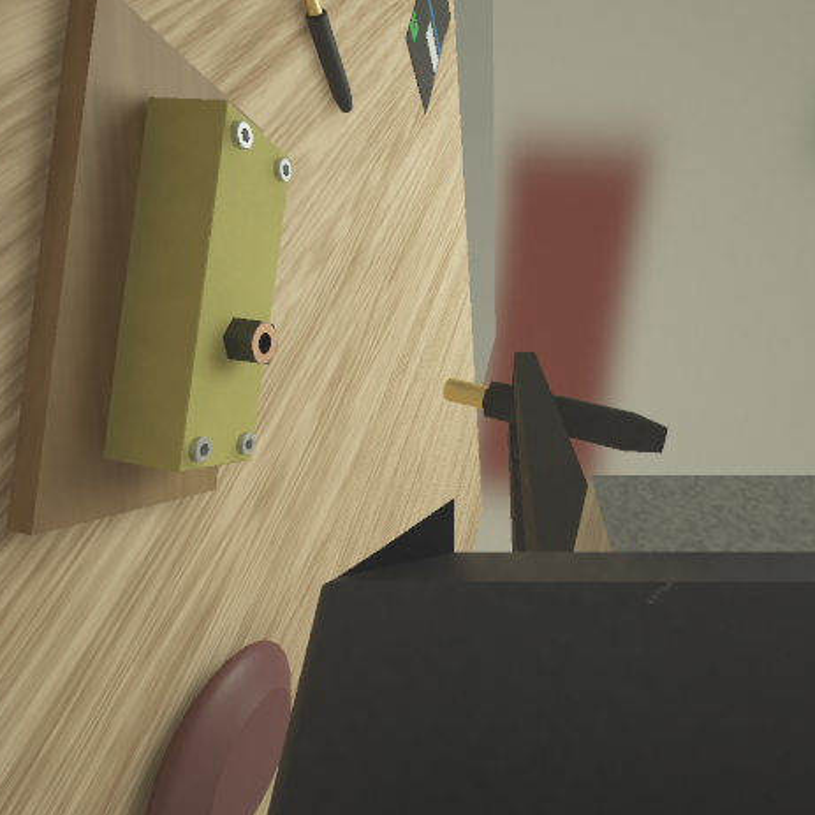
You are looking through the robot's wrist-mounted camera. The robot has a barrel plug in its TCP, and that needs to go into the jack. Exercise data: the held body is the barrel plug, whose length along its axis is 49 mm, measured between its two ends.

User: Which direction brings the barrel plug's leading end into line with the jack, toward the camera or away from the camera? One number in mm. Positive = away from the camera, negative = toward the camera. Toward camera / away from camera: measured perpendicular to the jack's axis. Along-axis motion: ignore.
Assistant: 7
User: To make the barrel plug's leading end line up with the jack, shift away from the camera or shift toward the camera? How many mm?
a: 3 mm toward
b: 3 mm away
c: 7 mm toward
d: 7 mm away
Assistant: d
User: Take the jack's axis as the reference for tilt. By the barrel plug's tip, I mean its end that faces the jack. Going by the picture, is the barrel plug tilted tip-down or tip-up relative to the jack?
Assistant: tip-up
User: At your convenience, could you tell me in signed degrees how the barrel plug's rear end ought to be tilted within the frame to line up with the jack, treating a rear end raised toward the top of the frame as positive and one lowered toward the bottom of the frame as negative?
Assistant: +5°
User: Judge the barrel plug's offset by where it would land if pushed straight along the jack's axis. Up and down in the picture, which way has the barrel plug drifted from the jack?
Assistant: Down
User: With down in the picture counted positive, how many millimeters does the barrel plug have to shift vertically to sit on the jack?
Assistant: -5 mm
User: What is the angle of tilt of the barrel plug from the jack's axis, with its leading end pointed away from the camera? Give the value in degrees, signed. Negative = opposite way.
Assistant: 7
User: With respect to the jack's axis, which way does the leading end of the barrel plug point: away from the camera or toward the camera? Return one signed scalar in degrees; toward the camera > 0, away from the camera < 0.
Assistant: -7
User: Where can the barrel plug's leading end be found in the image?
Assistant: (445, 388)
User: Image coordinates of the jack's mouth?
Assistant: (264, 343)
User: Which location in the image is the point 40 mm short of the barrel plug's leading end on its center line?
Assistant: (618, 429)
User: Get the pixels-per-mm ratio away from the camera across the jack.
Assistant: 2.1
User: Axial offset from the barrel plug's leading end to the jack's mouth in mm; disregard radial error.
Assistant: 53 mm
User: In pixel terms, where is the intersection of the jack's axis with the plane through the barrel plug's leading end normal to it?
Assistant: (455, 369)
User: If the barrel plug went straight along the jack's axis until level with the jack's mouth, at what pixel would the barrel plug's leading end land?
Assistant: (245, 359)
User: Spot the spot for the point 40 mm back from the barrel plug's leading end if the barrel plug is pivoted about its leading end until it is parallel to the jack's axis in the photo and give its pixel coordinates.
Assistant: (620, 413)
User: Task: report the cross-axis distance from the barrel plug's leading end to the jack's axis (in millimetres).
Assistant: 9 mm
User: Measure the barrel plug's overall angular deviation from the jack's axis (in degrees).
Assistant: 8°
